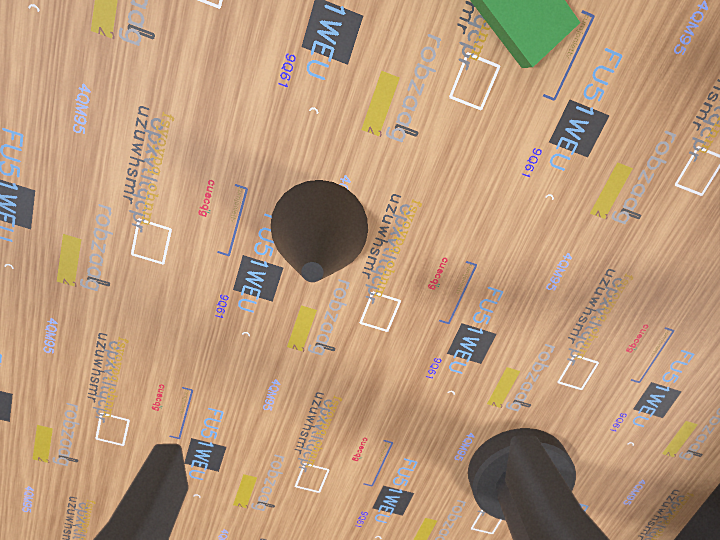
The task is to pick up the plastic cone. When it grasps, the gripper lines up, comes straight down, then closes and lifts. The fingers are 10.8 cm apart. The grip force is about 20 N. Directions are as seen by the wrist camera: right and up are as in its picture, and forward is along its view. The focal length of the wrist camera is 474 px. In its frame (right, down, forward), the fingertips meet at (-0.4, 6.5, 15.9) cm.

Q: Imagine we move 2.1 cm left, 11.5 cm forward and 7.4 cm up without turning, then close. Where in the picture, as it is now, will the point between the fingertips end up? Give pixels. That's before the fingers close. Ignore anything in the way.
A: (317, 253)

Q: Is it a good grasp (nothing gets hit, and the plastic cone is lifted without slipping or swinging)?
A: Yes.
